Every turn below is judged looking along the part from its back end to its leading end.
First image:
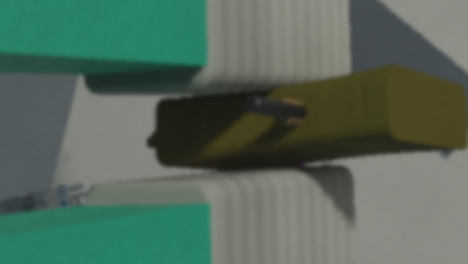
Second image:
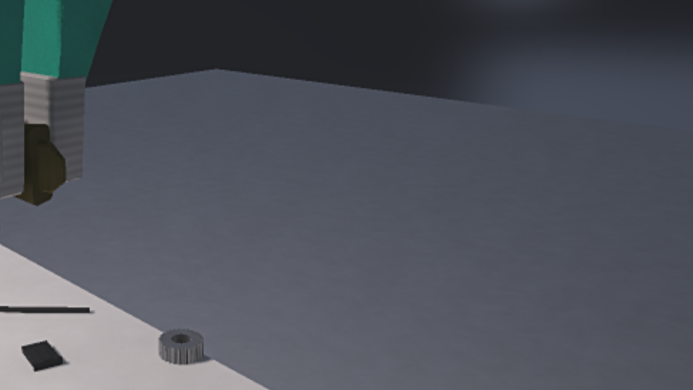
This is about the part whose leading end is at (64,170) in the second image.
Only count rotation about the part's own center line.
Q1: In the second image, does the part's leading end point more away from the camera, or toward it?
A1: toward
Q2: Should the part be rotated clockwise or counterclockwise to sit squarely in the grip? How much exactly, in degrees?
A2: counterclockwise, 6 deg
